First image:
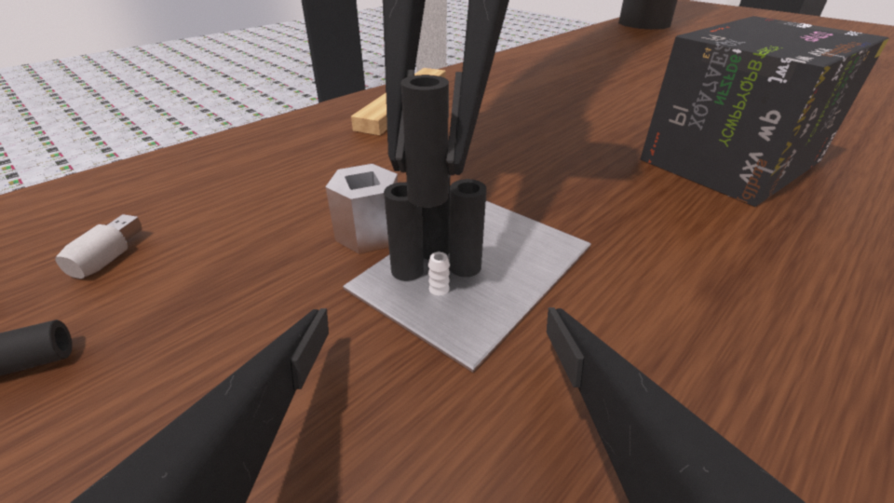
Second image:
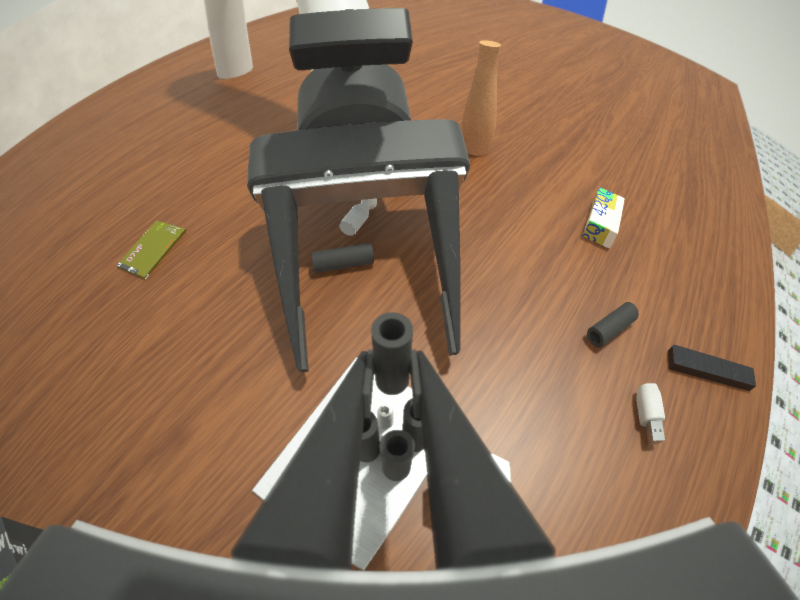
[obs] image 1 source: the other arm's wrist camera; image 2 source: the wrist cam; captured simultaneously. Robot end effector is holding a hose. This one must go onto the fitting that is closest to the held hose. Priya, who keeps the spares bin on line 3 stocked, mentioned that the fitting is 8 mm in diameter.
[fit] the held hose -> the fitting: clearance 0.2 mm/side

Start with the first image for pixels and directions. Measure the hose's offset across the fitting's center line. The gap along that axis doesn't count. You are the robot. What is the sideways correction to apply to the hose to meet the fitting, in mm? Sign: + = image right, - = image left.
+3.6 mm
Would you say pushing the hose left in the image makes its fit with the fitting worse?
Yes
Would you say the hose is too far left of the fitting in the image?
Yes
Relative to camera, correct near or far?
Far
